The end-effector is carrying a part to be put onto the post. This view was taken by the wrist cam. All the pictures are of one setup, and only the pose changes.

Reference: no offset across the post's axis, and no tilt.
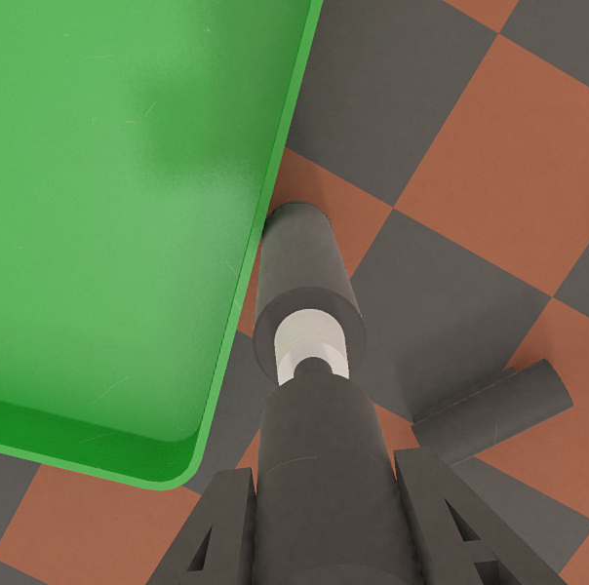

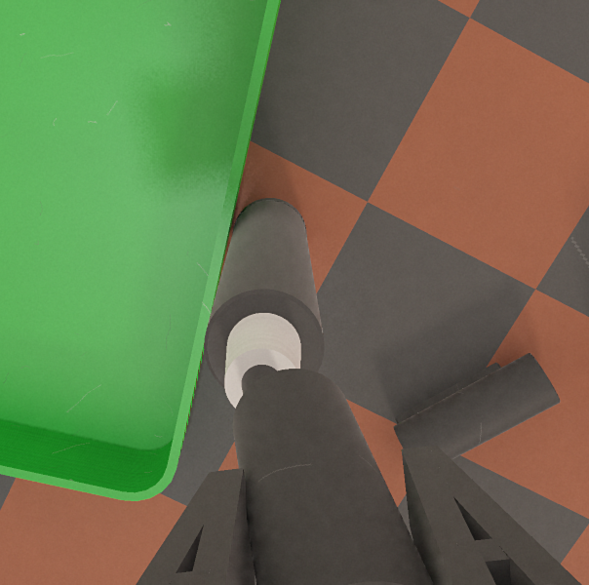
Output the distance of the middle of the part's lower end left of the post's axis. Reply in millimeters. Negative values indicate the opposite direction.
-4
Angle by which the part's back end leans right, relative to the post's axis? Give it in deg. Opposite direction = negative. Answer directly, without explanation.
+7
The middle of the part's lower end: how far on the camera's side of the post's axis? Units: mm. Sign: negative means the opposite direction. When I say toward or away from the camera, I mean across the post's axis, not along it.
-1
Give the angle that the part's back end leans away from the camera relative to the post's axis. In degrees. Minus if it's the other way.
+3
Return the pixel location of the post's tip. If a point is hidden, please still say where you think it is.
x=260, y=413
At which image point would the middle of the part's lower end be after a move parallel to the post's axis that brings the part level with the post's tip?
x=291, y=418
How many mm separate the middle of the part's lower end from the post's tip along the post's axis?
1 mm

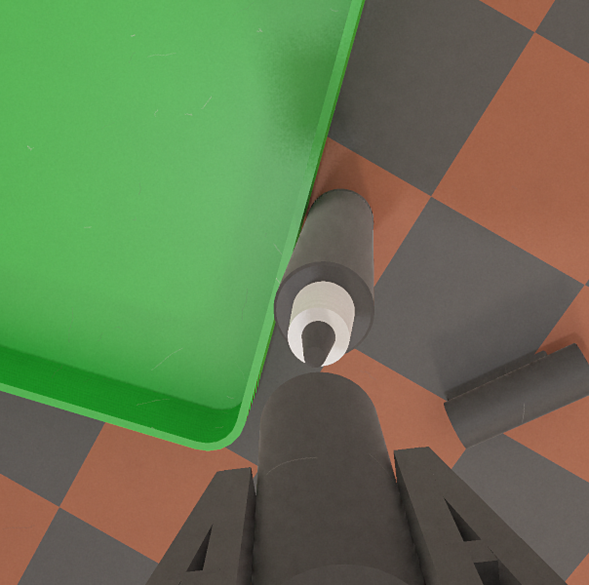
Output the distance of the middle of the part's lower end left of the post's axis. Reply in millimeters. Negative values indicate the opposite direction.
-2
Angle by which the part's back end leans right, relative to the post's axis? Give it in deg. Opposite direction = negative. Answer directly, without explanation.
+6
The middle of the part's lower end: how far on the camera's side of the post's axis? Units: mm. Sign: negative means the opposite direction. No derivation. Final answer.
+1
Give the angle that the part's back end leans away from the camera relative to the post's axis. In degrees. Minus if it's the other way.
-1
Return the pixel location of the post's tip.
x=314, y=357
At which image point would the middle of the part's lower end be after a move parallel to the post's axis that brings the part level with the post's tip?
x=329, y=354
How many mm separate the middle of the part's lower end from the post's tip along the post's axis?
27 mm

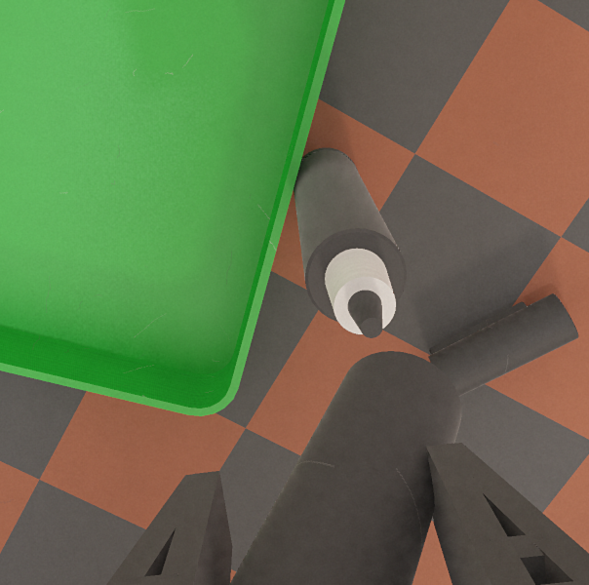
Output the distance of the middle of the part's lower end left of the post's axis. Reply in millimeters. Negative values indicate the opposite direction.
-1
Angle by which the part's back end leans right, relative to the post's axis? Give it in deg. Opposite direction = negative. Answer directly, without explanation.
-22
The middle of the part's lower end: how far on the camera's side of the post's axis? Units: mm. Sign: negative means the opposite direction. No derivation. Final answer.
+2
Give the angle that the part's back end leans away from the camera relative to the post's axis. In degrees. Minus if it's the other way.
0
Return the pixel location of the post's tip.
x=371, y=327
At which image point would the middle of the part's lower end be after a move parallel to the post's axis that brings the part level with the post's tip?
x=372, y=317
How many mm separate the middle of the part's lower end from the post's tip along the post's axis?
30 mm

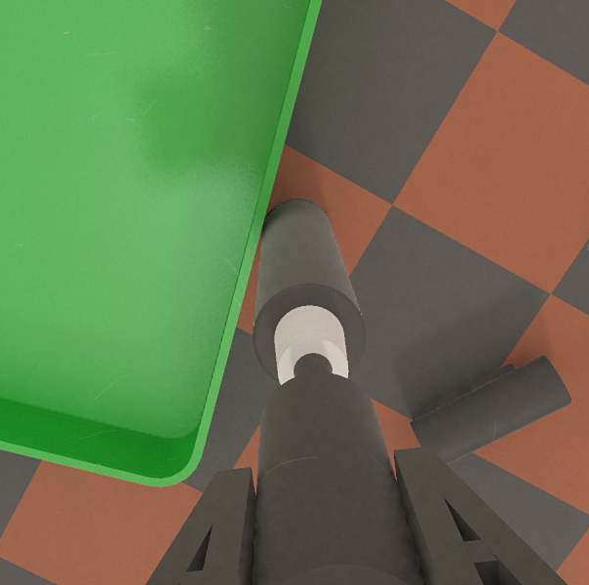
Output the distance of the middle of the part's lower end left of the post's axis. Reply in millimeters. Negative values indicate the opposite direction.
0
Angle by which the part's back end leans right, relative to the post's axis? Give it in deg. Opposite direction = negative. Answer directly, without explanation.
0
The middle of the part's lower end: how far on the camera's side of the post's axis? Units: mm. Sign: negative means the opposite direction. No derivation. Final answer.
0
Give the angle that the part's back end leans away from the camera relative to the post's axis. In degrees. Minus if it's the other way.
0
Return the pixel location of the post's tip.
x=316, y=397
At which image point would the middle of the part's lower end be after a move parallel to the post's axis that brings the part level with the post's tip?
x=315, y=399
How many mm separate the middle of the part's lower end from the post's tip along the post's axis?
9 mm
